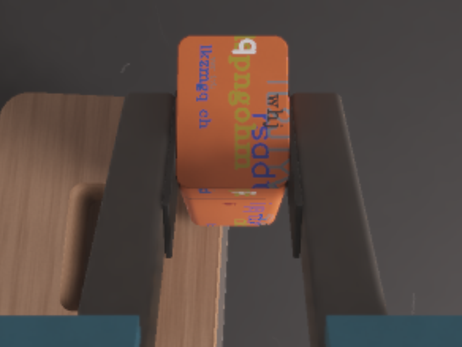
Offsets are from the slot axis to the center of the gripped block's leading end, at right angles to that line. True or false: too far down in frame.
False

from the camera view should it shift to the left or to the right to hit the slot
to the left

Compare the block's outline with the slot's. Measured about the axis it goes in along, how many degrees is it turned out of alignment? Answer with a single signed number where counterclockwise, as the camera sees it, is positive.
+3 degrees
